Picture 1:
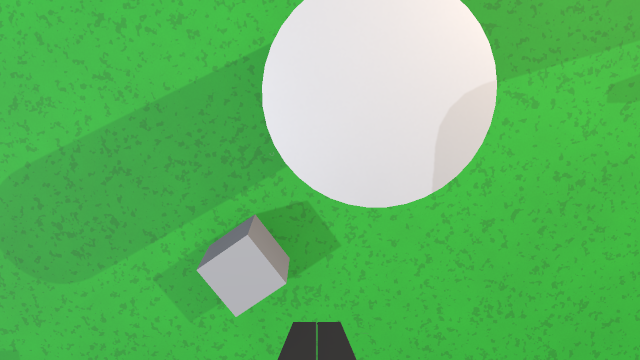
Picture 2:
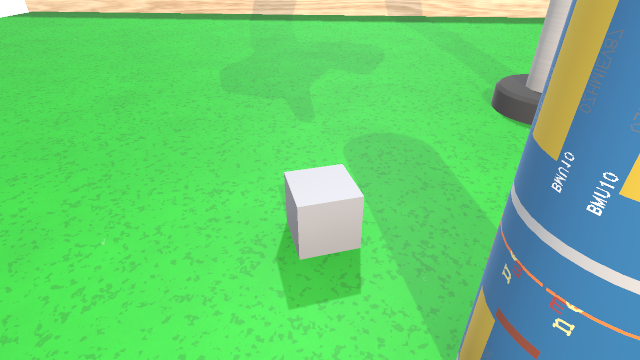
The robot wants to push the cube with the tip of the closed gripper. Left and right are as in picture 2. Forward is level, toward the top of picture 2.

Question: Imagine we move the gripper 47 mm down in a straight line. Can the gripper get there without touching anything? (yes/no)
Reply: yes
